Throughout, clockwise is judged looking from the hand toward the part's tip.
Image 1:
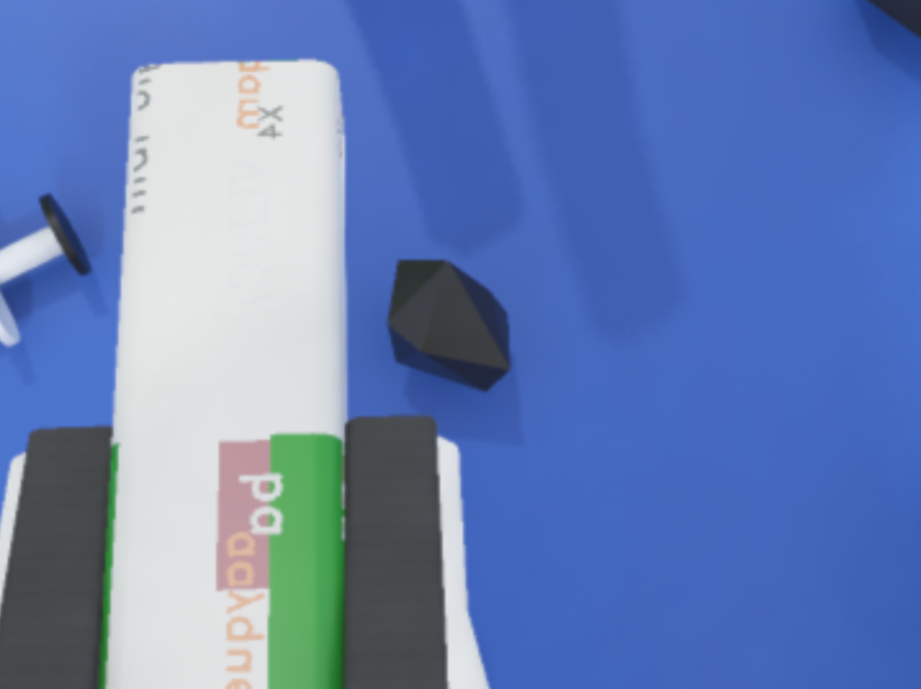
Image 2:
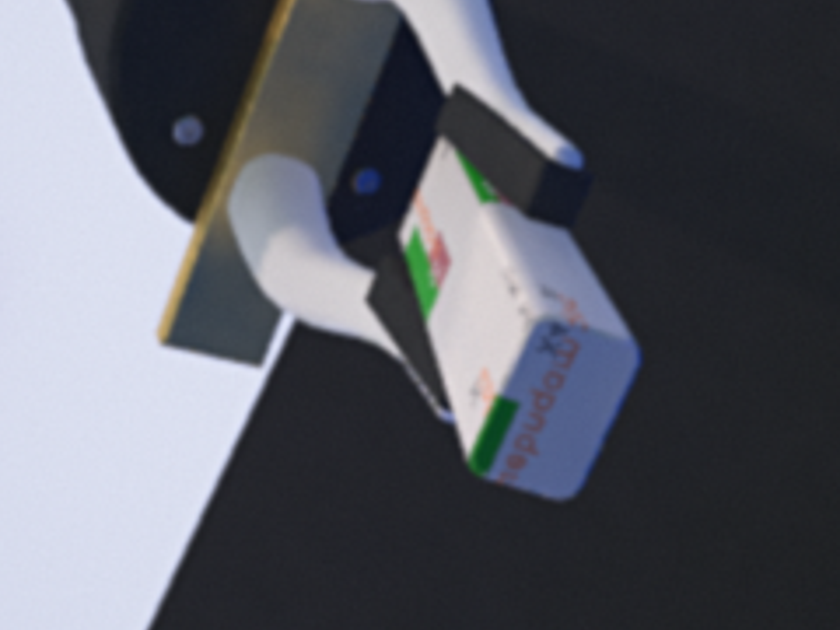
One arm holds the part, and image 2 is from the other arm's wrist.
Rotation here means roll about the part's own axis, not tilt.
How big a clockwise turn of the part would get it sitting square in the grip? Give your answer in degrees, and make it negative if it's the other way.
0
